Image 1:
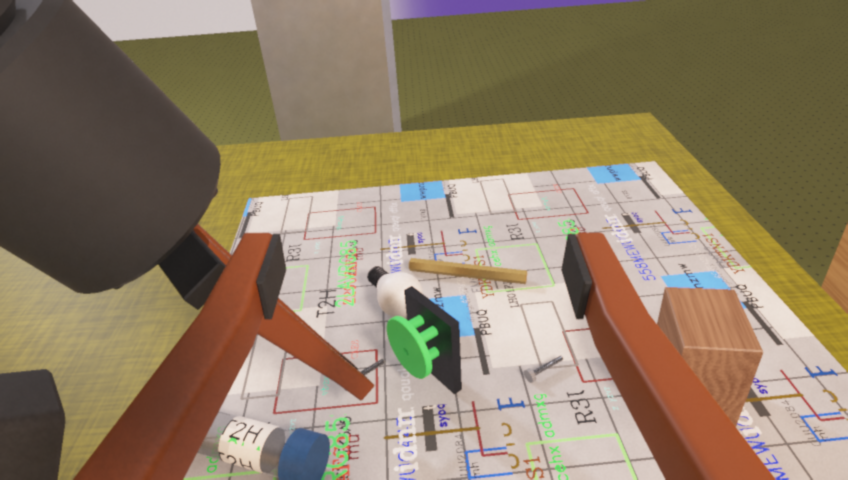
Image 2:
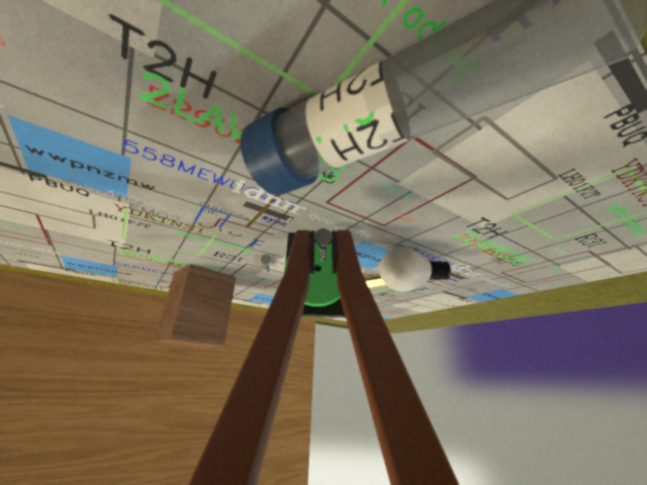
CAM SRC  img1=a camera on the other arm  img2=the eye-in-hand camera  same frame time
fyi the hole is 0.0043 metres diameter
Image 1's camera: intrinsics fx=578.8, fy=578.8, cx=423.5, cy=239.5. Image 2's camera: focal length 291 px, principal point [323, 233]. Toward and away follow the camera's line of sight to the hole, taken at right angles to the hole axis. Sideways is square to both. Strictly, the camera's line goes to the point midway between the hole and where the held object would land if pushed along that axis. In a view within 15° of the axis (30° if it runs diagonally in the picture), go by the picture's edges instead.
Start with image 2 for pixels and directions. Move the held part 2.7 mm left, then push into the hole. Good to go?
Yes. It's already straight, so go ahead.
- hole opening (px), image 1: [405, 351]
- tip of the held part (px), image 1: [383, 360]
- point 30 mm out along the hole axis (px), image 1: [354, 382]
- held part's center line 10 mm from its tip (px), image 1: [366, 371]
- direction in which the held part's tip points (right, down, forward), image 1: [0.78, -0.39, 0.48]
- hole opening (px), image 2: [317, 267]
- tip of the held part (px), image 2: [323, 258]
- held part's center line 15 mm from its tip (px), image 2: [323, 244]
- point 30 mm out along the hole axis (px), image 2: [316, 241]
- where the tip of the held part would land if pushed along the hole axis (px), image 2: [323, 267]
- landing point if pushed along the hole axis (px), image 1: [402, 349]
